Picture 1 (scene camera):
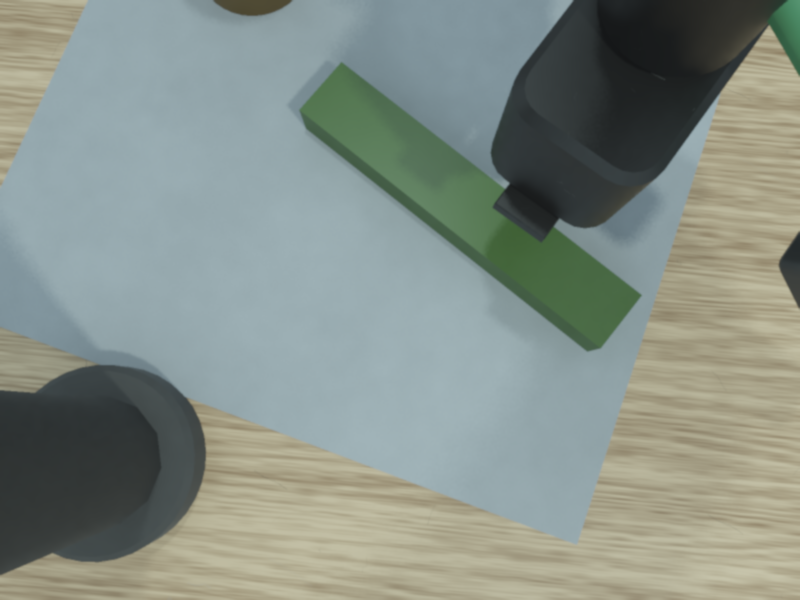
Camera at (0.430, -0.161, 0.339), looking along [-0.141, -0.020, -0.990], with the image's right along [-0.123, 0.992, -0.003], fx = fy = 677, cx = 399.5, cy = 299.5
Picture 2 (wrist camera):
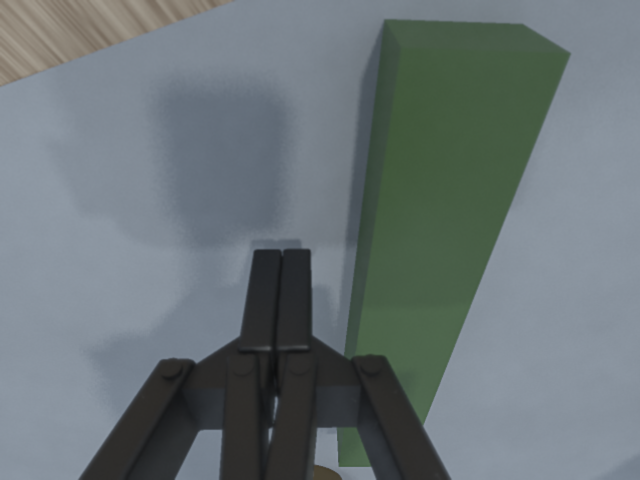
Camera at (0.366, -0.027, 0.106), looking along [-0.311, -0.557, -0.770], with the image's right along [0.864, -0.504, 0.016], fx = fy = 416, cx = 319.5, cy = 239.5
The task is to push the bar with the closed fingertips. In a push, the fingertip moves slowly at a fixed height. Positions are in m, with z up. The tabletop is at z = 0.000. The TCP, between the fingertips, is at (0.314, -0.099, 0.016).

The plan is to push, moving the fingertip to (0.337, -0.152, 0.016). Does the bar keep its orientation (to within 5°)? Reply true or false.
true

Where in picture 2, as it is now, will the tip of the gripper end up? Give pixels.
(420, 342)
